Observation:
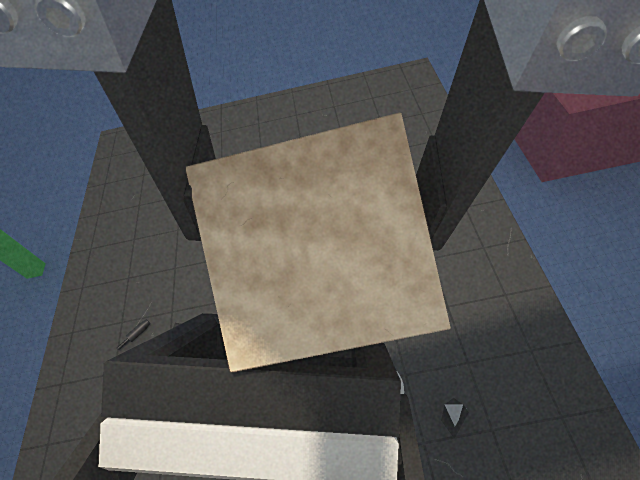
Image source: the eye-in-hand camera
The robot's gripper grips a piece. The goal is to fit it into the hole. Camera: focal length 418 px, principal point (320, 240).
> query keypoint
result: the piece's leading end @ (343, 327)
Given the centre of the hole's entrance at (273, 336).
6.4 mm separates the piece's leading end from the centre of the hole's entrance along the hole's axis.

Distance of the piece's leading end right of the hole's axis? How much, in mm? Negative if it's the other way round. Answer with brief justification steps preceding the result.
Leading end at (343, 327), hole at (273, 336)
Gap along the axis ≈ 6.4 mm
Pushed straight in, it lands at (342, 352)
Its miss has a component of 68.5 px right
Scale that way ≈ 3.7 px/mm
Offset = 68.5 / 3.7 = 18.5 mm
Final answer: 18.5
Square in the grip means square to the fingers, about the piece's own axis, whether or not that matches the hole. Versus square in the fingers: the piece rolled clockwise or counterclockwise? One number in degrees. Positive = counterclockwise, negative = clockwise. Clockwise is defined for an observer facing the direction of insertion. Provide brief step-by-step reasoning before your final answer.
Across its leading end, its midline runs from (258, 344) to (432, 309)
Square in the fingers, that would run from (256, 347) to (429, 307)
So it's rolled about 7° clockwise
Final answer: -7
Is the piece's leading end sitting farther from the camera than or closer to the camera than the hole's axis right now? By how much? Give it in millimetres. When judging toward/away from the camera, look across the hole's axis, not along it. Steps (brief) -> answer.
Leading end at (343, 327), hole at (273, 336)
Gap along the axis ≈ 6.4 mm
Pushed straight in, it lands at (342, 352)
Its miss has a component of 13.2 px closer to the camera
Scale that way ≈ 0.9 px/mm
Offset = 13.2 / 0.9 = 14.7 mm
Final answer: 14.7 mm closer
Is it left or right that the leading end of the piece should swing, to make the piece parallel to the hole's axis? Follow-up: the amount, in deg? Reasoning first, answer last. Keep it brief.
Leading end at (343, 327)
30 mm back along its center line: (317, 211)
If it were straight, that would be at (348, 209)
The difference has a component of 30.9 px left
At about 3.93 px/mm, that's 30.9 / 3.93 = 7.9 mm
Its rear end leans asin(7.9 / 30) = 15° that way, so its leading end points right
Final answer: 15° left
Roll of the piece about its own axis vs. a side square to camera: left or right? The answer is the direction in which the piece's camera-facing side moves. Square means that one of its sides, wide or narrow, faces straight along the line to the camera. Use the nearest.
Left
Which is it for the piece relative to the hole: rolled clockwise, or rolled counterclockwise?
Clockwise
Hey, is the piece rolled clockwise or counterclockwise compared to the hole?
Clockwise
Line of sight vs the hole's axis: 77°
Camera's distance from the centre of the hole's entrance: 12.4 cm
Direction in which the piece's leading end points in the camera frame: [0.22, 0.98, -0.02]
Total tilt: 15°
